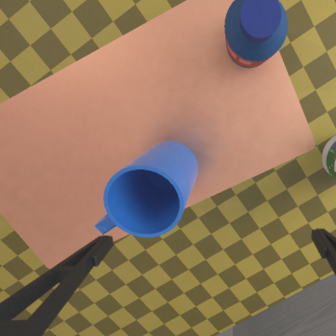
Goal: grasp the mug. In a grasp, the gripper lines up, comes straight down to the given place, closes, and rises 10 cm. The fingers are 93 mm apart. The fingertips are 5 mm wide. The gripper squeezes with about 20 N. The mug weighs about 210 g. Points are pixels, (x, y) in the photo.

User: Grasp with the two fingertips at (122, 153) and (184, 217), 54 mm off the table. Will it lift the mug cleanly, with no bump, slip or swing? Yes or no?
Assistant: Yes
